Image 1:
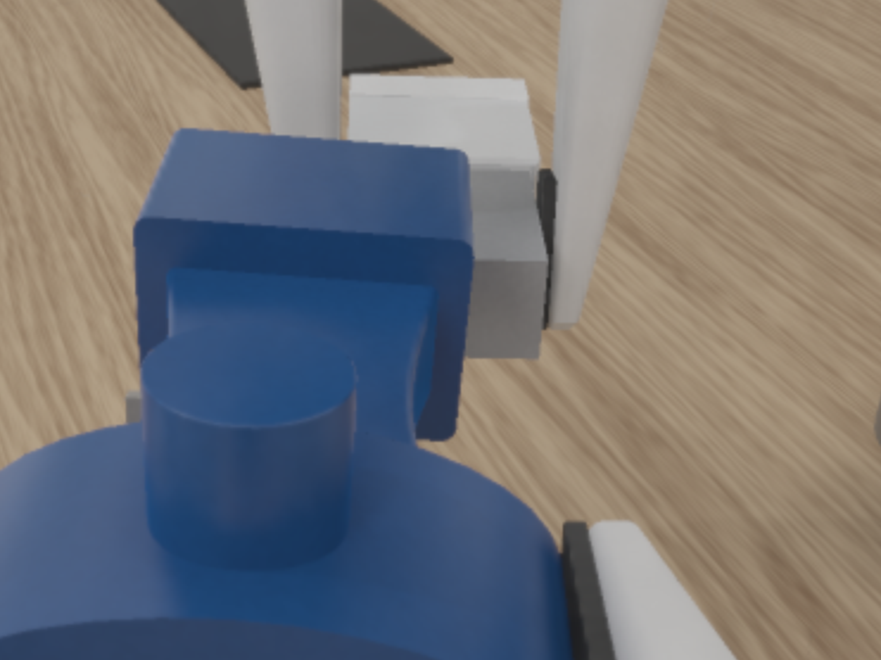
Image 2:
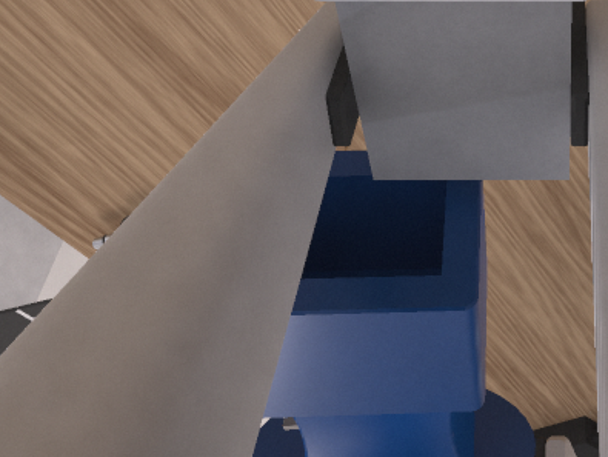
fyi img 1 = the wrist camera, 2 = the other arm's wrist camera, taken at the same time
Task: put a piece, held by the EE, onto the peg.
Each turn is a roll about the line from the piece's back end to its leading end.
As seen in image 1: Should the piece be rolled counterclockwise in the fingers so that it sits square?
Yes

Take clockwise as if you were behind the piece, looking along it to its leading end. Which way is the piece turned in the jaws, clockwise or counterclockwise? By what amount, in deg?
3.7 deg clockwise
